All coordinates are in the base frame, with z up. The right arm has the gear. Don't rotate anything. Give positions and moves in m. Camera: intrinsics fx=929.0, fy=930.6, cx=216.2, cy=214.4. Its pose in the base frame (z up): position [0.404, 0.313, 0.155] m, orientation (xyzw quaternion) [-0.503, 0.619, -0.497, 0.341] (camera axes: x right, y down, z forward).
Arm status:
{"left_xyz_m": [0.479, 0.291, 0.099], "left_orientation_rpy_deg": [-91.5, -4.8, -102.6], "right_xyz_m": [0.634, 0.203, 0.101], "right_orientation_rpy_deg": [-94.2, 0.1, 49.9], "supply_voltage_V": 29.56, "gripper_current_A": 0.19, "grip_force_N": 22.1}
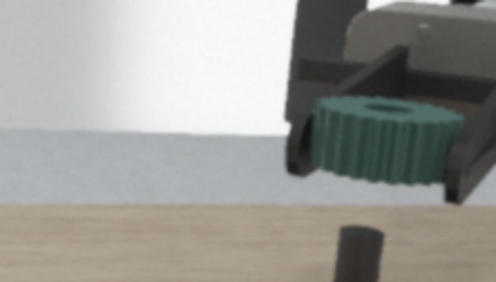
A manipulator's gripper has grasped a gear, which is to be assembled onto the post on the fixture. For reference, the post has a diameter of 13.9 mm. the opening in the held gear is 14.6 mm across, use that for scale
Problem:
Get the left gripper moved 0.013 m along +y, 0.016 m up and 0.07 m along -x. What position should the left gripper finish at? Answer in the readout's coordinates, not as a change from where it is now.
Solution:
[0.409, 0.304, 0.115]

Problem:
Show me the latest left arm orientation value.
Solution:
[-91.5, -4.8, -102.6]
